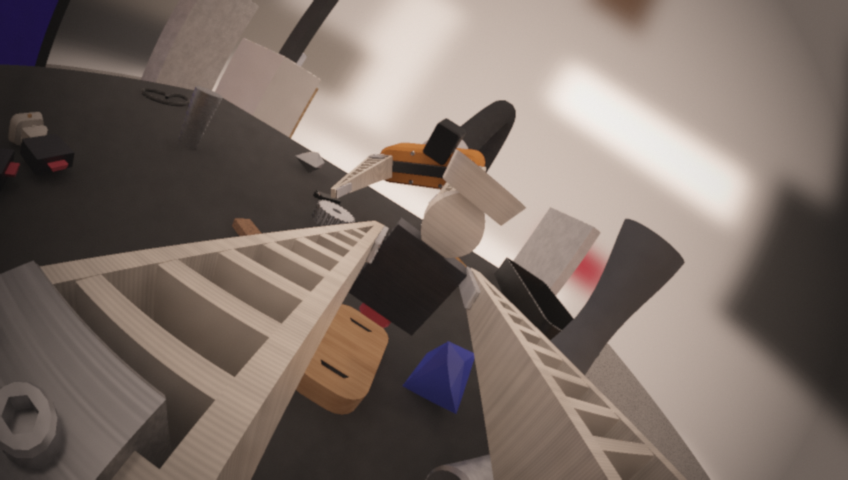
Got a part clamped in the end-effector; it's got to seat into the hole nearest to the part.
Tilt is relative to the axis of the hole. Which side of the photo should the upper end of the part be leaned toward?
The left.

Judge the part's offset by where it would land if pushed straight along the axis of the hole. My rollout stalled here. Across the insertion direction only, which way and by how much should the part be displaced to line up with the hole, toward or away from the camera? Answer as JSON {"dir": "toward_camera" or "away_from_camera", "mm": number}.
{"dir": "toward_camera", "mm": 5.3}

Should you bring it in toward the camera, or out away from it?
In toward the camera

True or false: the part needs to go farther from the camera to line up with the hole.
False

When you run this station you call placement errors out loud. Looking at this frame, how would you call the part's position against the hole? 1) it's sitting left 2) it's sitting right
2

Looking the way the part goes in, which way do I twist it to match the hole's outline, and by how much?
Clockwise, 5°
